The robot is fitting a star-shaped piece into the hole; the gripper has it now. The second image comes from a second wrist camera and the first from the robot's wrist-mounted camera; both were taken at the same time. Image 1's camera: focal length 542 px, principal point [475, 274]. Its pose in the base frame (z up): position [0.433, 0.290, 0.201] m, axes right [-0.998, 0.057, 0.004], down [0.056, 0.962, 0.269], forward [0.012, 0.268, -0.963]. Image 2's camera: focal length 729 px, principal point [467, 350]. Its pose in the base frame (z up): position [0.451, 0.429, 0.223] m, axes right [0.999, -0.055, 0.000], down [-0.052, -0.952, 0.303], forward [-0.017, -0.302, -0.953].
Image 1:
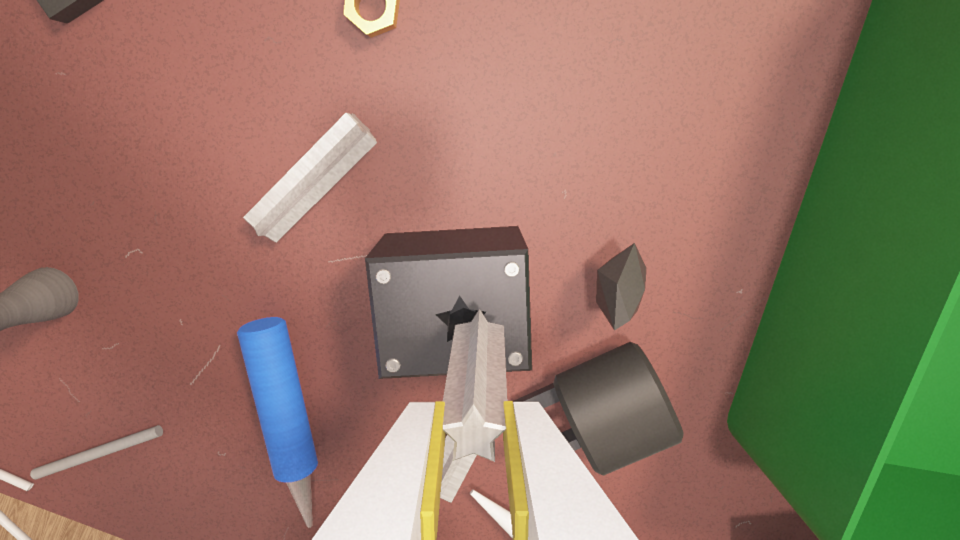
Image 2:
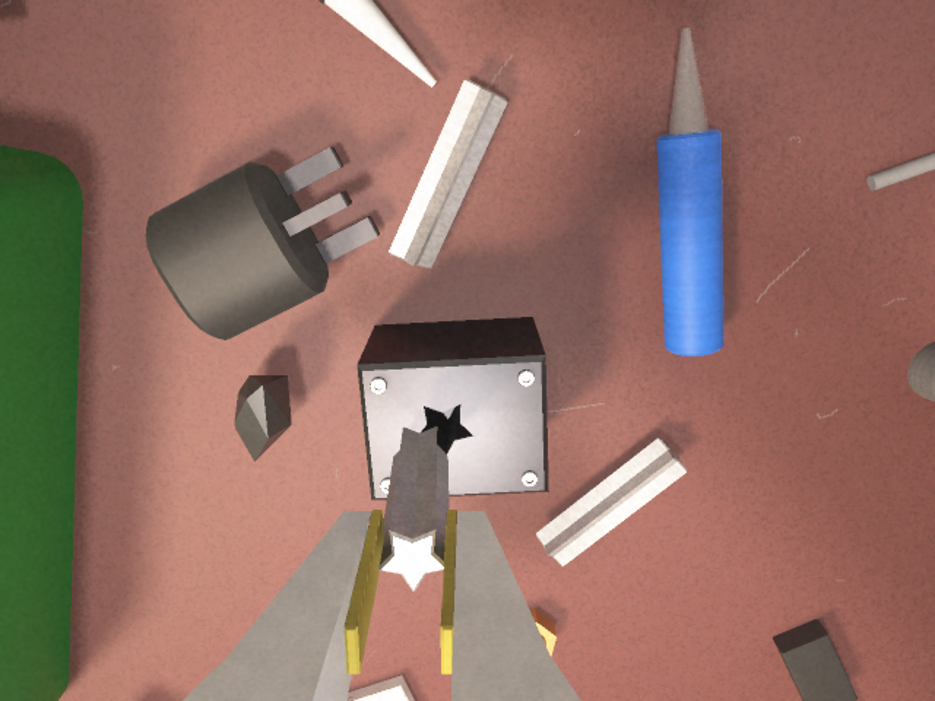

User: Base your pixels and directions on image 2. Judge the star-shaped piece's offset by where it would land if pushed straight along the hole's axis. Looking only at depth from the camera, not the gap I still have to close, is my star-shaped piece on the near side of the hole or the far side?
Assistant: It's on the far side.

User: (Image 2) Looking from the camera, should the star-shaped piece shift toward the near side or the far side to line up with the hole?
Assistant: Near side

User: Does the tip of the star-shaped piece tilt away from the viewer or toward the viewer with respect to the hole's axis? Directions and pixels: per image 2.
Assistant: Away

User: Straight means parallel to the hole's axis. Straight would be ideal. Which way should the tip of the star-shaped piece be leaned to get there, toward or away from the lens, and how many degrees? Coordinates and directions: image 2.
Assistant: Toward the lens, 2°

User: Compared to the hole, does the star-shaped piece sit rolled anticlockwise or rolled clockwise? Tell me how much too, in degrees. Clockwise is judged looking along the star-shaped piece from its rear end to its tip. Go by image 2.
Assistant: Clockwise, 3 degrees

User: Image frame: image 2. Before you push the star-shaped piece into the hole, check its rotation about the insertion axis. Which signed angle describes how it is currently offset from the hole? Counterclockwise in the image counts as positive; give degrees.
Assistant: -3°

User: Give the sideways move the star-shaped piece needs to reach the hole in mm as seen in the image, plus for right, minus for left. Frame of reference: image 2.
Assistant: +5.5 mm

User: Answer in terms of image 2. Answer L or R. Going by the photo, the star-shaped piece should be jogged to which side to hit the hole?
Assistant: R

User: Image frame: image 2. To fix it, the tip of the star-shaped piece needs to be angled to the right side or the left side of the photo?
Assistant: It needs to be angled to the right side.

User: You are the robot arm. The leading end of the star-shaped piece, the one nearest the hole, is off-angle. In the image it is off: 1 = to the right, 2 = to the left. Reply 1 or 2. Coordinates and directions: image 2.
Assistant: 2

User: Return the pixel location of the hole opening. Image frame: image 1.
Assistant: [461, 320]

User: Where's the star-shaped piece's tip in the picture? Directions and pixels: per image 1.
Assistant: [479, 331]

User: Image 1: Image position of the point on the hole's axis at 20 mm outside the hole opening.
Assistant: [459, 346]

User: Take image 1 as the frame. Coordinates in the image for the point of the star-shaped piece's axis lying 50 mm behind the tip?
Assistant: [473, 428]

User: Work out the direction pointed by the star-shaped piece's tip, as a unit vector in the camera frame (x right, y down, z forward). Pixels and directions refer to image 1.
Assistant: [0.03, -0.30, 0.95]

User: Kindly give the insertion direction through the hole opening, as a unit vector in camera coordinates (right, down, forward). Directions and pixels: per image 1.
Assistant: [0.00, -0.27, 0.96]

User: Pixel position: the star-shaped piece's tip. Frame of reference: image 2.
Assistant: [420, 447]

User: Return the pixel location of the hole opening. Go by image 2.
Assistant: [443, 428]

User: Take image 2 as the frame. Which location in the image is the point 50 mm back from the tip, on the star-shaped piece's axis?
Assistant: [413, 550]

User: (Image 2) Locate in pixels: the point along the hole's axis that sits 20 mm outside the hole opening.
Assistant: [441, 461]

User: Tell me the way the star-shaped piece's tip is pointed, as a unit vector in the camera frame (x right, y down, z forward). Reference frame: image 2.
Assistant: [-0.04, -0.27, 0.96]

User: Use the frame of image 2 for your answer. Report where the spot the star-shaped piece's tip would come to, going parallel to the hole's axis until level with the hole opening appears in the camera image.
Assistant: [423, 430]

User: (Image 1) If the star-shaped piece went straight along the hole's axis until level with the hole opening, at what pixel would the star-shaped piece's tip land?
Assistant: [479, 319]
